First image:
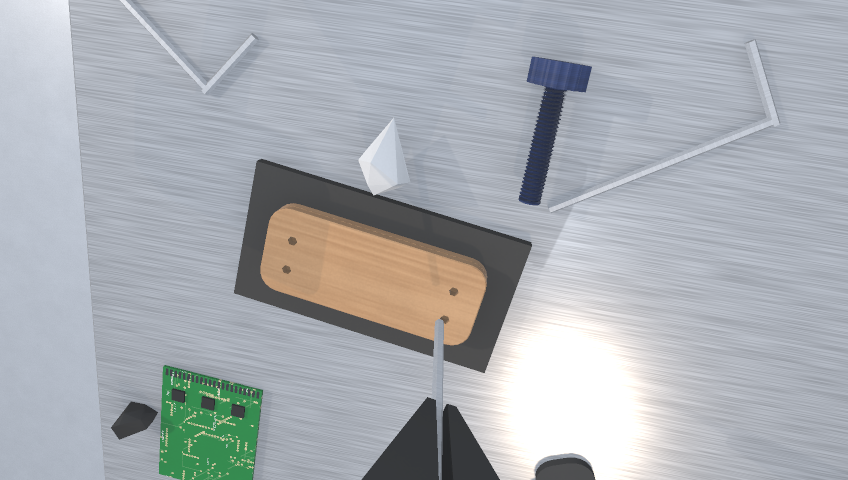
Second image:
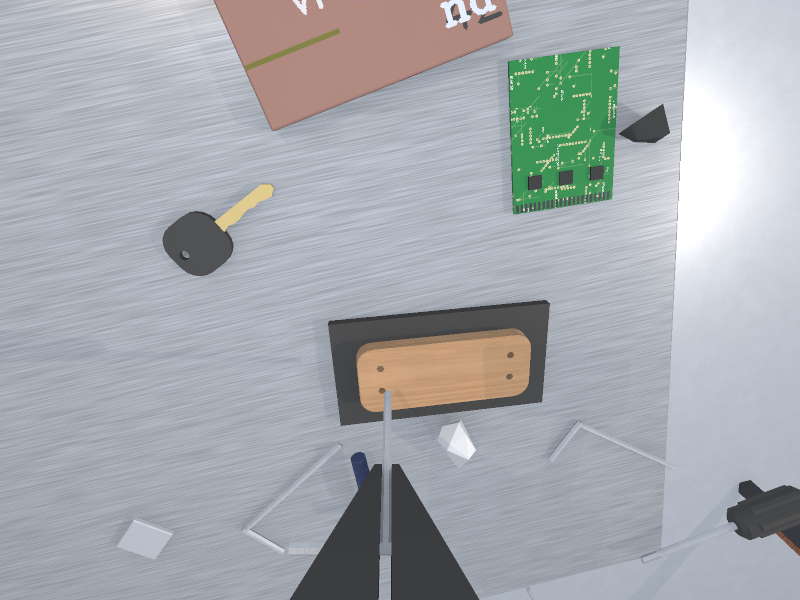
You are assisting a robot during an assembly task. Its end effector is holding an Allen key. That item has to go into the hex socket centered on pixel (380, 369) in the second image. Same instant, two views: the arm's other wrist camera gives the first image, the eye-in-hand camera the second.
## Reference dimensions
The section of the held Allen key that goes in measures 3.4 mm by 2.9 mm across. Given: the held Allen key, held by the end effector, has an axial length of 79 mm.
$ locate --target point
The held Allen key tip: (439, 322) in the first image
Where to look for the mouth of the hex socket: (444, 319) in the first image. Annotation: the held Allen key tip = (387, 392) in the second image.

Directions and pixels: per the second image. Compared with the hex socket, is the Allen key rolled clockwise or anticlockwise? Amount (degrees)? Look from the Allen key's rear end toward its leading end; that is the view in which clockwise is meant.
Unclear from this view: probably between 23° clockwise and 7° anticlockwise. I'd look again from closer, or from another side.
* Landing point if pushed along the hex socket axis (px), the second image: (385, 377)
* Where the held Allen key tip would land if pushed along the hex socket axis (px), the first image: (443, 306)
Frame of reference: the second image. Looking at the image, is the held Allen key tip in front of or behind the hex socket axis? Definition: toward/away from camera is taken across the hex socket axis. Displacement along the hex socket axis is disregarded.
Behind
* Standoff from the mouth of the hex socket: 12.7 mm
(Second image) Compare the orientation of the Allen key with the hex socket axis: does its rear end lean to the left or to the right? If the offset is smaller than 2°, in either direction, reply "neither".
Left
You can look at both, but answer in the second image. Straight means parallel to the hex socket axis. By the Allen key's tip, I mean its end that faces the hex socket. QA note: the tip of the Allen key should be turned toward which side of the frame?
Left
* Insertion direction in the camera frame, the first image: [0.14, -0.32, 0.94]
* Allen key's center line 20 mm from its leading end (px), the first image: (438, 353)
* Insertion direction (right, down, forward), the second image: [-0.12, -0.36, 0.93]
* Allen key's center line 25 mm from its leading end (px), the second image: (387, 429)
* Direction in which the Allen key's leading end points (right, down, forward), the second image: [-0.02, -0.37, 0.93]
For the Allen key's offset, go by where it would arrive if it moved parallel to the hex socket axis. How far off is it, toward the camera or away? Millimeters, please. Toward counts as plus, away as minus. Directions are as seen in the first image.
+5.0 mm
